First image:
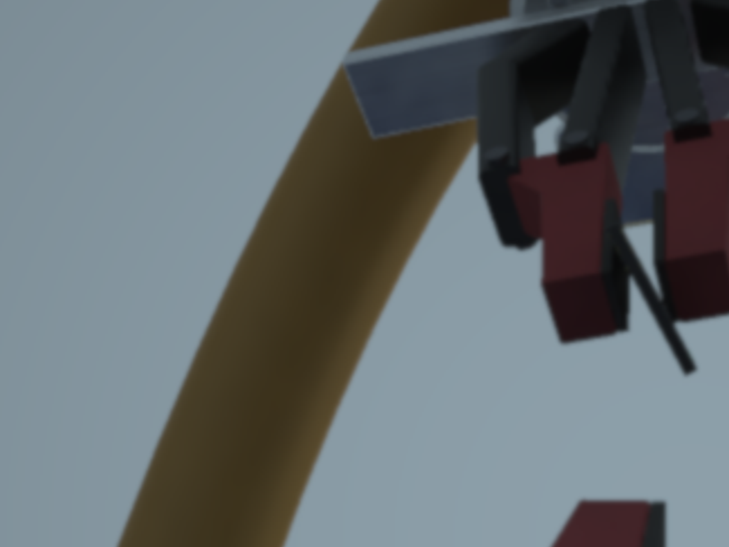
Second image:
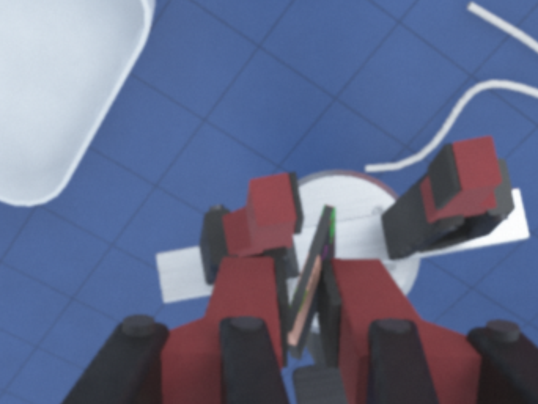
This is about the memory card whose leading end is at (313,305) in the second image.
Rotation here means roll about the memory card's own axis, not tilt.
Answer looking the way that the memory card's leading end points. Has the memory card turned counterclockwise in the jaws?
no
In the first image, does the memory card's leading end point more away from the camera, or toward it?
toward
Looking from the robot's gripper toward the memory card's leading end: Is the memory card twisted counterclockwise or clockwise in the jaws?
clockwise
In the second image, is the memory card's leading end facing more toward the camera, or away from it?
away
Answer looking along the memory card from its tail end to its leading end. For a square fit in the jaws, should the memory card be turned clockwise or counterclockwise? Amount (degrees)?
18° counterclockwise
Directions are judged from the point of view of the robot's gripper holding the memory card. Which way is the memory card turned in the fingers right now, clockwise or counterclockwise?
clockwise
